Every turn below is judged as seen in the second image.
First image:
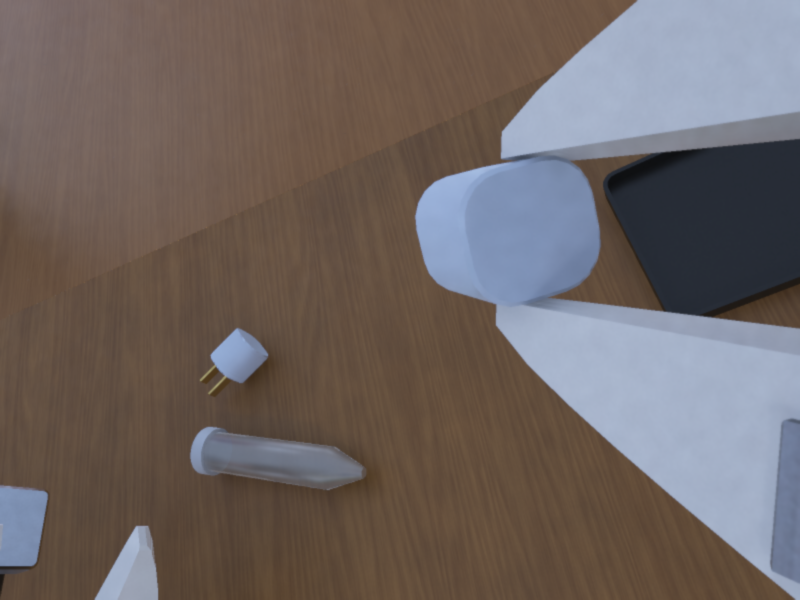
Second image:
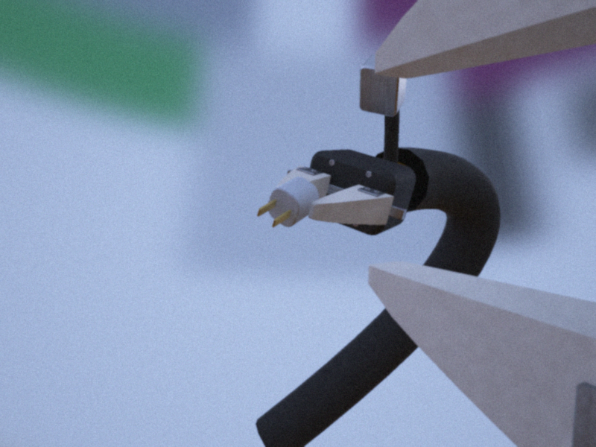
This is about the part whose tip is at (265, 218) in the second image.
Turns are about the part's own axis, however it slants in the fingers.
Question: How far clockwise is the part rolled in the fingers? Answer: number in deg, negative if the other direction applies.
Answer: 15.5
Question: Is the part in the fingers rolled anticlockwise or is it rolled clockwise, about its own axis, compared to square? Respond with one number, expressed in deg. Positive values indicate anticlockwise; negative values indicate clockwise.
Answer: -15.5
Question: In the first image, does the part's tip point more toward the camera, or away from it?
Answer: Away
